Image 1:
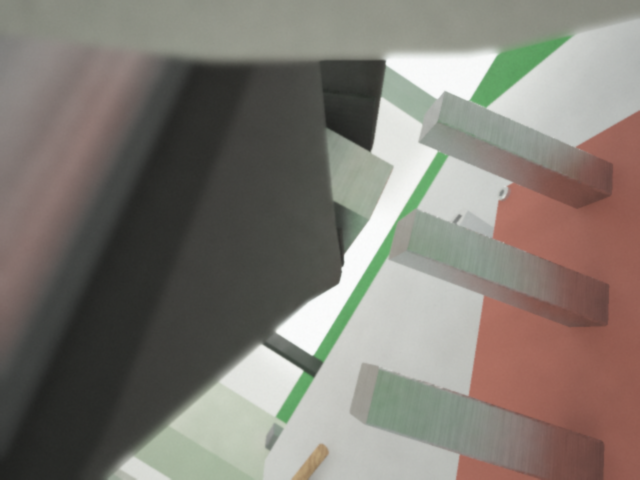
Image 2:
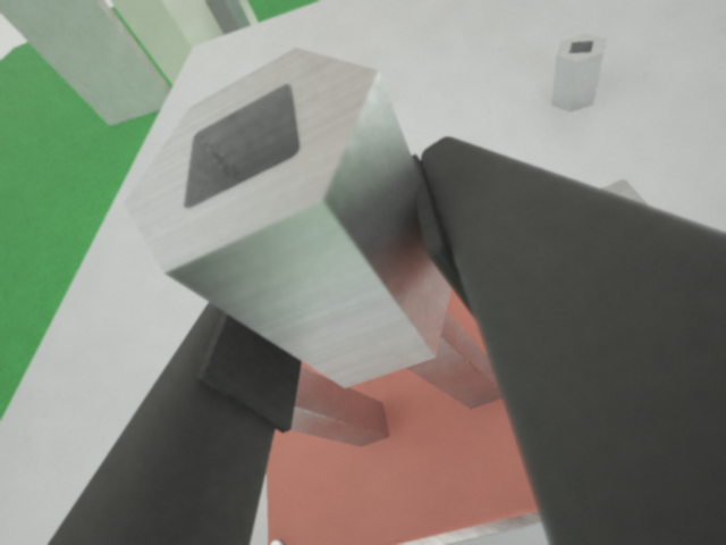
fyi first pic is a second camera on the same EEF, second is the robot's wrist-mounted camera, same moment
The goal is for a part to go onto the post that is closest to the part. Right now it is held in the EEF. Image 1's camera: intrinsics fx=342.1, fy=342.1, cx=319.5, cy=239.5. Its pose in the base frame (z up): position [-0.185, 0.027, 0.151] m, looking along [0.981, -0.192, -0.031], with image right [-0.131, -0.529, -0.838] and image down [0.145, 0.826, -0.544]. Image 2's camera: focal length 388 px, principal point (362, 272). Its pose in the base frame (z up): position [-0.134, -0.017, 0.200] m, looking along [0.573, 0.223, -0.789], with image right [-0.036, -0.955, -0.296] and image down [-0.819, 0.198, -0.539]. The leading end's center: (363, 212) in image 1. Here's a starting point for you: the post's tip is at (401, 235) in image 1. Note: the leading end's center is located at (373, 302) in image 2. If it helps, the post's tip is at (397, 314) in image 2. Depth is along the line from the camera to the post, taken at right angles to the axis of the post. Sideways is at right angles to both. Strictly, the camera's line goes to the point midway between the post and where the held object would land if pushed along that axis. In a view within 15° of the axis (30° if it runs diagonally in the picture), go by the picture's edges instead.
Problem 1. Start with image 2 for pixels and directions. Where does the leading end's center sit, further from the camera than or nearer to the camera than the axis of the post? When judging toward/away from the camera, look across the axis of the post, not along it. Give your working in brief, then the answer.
Image 2: leading end at (373, 302), post at (397, 314)
Image 1: leading end at (363, 212), post at (401, 235)
Let g be the gap along the axis, d the offset away from image 2's camera, and s the offset downward in image 2
s ≈ 1.3 mm
In image 2 it looks 4.7 mm out along the axis: 0.57 g + 0.82 d - 0.01 s = 4.7
In image 1 it looks 11.5 mm out along the axis: 0.95 g + 0.18 d - 0.26 s = 11.5
Solving: g = 13.1 mm, d = -3.4 mm
Answer: Nearer
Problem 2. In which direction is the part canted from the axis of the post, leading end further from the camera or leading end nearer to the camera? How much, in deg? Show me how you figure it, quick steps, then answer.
Leading end at (373, 302)
30 mm back along its center line: (281, 191)
If it were straight, that would be at (252, 205)
The difference has a component of 10.4 px nearer to the camera
At about 4.38 px/mm, that's 10.4 / 4.38 = 2.4 mm
Its rear end leans asin(2.4 / 30) = 5° that way, so its leading end points further from the camera
Answer: Further, 5 degrees
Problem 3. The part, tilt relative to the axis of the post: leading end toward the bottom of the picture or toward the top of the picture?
Down
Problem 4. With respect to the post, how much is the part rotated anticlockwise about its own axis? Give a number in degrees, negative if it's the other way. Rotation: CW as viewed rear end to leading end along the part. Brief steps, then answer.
Across its leading end, its midline runs from (301, 330) to (451, 272)
Matched to the post, that would run from (301, 330) to (451, 272)
So it's rolled about 0°
Answer: 0
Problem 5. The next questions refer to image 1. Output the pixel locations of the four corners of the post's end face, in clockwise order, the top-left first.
(397, 222), (417, 207), (407, 250), (387, 260)
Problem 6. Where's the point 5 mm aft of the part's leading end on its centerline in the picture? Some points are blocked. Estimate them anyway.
(347, 203)
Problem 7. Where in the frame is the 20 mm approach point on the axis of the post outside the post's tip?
(335, 209)
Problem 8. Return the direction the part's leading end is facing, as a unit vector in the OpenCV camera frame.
[0.88, 0.47, 0.07]
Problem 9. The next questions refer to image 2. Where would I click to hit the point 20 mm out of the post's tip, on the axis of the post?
(346, 270)
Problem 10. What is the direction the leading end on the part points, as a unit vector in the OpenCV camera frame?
[0.38, 0.50, 0.78]
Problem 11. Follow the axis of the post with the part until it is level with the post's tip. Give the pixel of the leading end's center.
(404, 328)
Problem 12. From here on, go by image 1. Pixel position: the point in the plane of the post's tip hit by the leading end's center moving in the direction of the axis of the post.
(408, 229)
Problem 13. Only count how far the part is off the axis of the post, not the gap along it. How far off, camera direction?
3.0 mm too close to the camera.
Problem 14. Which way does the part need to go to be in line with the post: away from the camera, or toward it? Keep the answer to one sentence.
It needs to go away from the camera.
